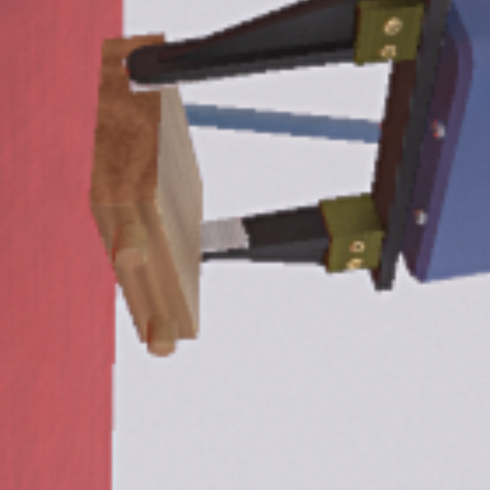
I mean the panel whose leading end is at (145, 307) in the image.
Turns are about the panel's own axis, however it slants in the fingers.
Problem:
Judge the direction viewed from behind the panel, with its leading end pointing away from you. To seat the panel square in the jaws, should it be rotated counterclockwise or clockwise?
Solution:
counterclockwise

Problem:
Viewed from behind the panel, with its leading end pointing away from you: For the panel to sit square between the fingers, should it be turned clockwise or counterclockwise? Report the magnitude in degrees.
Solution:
counterclockwise, 9°

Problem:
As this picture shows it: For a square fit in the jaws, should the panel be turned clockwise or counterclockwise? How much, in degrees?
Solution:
clockwise, 9°
